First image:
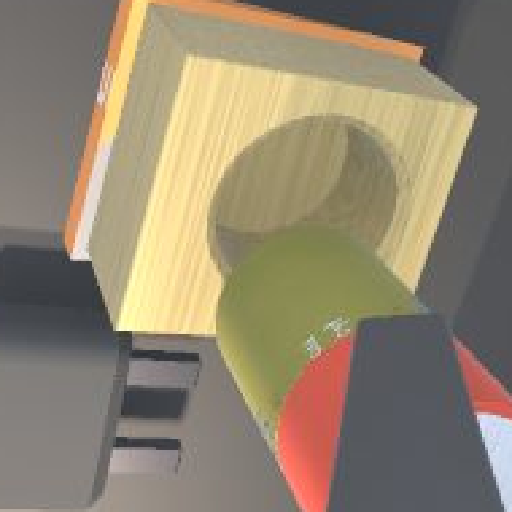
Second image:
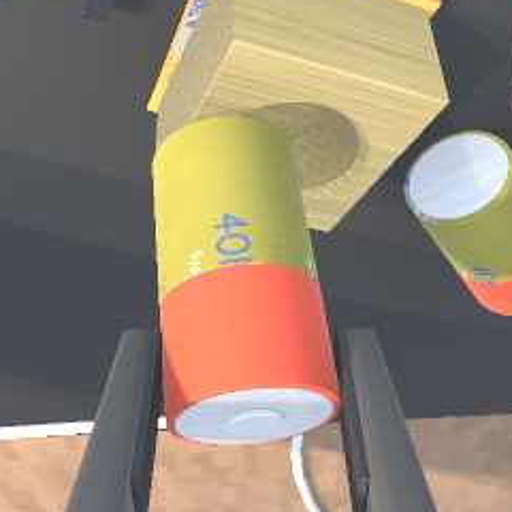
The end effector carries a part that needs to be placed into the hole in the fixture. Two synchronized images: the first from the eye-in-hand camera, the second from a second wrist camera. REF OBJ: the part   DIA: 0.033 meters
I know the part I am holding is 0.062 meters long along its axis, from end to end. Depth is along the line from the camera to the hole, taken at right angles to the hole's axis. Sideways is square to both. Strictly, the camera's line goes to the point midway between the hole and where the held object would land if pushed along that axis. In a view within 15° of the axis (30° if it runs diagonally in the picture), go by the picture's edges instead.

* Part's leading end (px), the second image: (223,162)
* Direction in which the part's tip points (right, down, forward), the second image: [-0.10, -0.82, 0.56]

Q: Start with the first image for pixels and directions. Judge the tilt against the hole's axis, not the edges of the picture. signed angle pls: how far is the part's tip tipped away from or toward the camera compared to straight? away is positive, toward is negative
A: +5°

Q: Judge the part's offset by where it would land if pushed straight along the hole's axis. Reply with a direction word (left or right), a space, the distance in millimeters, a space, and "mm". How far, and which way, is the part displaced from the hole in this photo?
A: left 11.3 mm

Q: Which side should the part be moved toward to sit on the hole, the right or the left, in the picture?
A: right
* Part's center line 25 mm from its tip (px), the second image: (234,254)

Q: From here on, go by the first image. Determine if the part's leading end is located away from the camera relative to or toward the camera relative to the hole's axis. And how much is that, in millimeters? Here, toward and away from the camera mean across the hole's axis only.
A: Away, 12.2 mm
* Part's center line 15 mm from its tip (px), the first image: (331,348)
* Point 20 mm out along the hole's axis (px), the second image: (293,226)
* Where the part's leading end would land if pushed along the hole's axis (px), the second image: (223,144)
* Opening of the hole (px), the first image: (313,214)
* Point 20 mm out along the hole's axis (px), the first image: (353,267)
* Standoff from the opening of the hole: 5.4 mm
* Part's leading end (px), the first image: (303,309)
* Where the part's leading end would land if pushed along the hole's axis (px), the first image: (294,294)
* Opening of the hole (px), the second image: (288,157)

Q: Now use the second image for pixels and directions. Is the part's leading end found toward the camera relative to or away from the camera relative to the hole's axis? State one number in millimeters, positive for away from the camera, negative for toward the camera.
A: -6.0

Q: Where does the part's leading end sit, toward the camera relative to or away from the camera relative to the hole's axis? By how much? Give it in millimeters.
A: Toward, 6.0 mm
